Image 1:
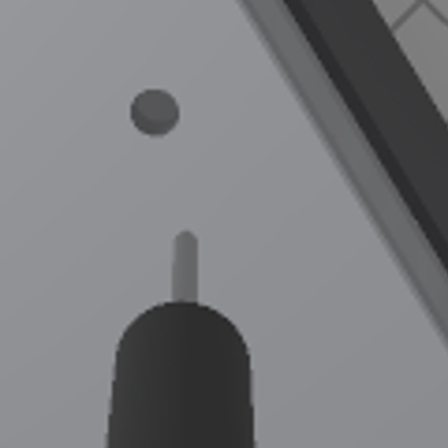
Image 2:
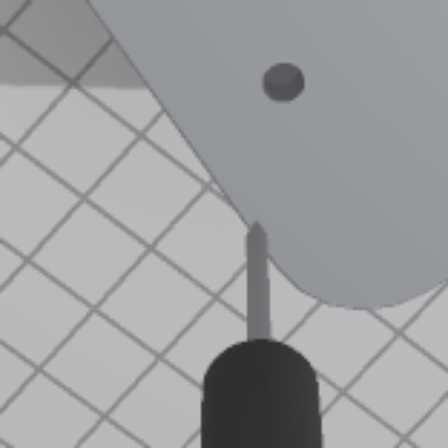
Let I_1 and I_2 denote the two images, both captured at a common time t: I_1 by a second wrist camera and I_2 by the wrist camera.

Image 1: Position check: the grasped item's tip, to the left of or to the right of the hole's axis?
right
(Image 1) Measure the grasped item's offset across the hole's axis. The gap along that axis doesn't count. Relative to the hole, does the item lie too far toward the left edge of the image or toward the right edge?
It lies too far toward the right edge.
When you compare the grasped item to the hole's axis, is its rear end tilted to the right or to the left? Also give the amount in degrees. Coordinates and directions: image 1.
right, 4°
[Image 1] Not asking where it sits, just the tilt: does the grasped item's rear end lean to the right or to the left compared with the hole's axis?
right
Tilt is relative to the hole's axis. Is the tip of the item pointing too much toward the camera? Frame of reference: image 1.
No
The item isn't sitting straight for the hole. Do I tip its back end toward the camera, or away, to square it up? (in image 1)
Away
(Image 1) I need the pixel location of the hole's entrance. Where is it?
(154, 112)
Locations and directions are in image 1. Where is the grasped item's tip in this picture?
(186, 231)
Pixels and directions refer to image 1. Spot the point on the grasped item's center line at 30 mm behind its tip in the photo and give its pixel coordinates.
(181, 401)
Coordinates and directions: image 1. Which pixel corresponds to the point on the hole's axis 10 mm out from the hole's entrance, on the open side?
(143, 147)
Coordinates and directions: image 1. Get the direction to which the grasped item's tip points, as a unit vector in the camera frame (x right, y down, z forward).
[0.11, -0.12, 0.99]
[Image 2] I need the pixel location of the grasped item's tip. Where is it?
(256, 221)
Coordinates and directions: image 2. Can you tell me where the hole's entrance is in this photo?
(283, 82)
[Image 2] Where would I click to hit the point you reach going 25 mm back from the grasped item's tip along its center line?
(260, 393)
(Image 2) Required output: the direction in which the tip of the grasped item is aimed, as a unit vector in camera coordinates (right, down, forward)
[0.00, -0.25, 0.97]
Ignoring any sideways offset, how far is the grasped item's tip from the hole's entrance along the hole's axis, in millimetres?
29 mm
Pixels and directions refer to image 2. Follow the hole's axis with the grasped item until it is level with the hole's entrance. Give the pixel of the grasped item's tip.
(232, 83)
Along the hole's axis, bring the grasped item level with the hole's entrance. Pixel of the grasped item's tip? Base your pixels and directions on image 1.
(213, 117)
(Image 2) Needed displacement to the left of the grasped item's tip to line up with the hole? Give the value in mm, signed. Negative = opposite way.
-5
